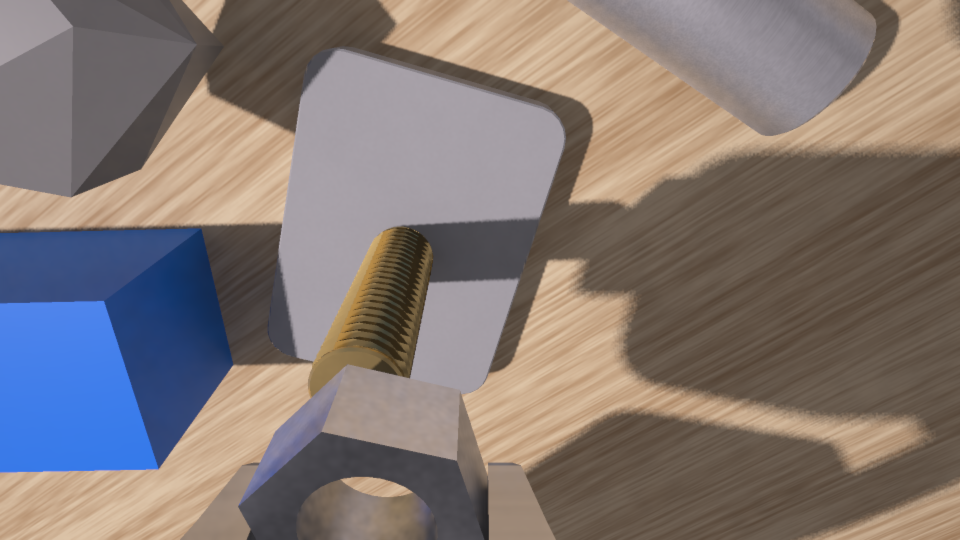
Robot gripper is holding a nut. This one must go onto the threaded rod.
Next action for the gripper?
Move the nut 4.7 mm to the left. Then push it straight on.
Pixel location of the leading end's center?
[384, 451]
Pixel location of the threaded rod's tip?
[356, 391]
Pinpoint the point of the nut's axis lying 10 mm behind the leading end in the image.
[367, 530]
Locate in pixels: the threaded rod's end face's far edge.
[346, 429]
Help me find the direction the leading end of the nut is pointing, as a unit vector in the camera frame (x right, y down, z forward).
[-0.01, -0.39, 0.92]
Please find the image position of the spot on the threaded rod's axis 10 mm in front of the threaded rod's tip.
[336, 450]
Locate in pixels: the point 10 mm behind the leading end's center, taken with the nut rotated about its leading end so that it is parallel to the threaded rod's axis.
[366, 531]
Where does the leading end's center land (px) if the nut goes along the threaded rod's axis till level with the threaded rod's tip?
[396, 399]
